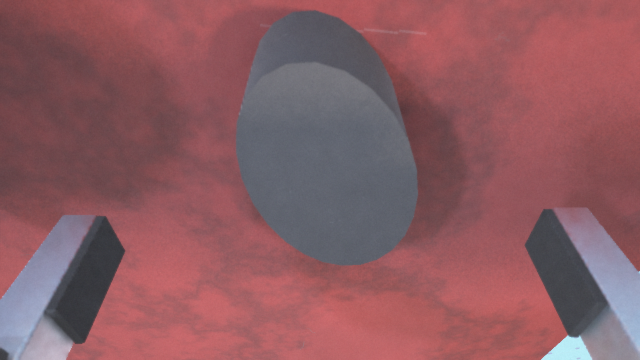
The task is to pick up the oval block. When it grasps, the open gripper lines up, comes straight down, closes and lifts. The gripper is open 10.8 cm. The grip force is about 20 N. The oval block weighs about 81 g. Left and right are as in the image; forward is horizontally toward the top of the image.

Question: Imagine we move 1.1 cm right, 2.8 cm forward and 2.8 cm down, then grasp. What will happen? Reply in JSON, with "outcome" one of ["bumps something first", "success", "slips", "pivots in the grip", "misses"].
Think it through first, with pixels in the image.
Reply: Open fingertips: (163, 82) and (570, 75)
Their height above the table: 1.7 cm
Way in: clear.
The fingers overlap it by 1.5 cm from their tips.
Width at the pads: 3.8 cm
Once gripped, the pads press on it about 25° from head-on.
Weight: about 81 g
Center of mass: (330, 151), 2.5 cm horizontally from the middle of where it's gripped
The pads can hold that.
Answer: {"outcome": "success"}

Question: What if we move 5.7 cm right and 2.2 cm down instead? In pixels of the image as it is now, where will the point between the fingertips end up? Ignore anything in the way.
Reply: (510, 172)
